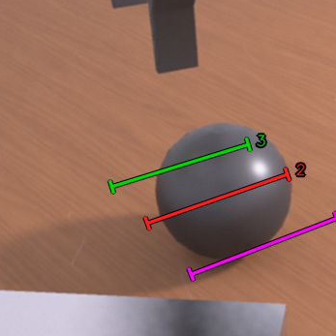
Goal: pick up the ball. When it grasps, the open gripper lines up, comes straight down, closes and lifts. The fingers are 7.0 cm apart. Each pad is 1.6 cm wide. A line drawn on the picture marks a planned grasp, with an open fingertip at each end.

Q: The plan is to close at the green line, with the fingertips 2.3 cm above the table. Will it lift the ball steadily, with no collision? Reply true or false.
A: false
